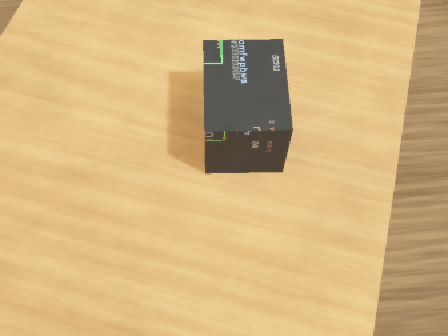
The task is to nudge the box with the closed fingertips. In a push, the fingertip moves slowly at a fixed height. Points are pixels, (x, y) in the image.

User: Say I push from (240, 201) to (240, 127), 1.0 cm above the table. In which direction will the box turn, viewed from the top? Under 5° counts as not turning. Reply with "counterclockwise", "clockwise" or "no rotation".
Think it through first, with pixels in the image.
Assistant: In the image, it goes mostly up.
The center of mass is at (243, 107). Projected to the push's height, it's at (242, 119).
The push's line passes through the center of mass.
Pushing up, through the center of mass, slides it with almost no turn.
Answer: no rotation
